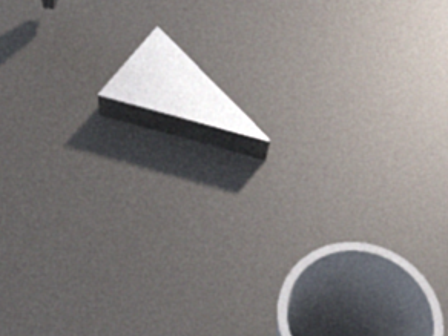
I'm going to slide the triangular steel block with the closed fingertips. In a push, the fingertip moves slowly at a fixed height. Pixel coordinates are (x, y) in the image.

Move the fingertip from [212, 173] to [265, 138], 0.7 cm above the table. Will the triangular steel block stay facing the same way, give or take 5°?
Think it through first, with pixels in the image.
In the image, it goes mostly right.
The center of mass is at [173, 96].
The push's line passes below the center of mass.
Pushing right, below the center of mass, turns it counterclockwise.
Answer: No.
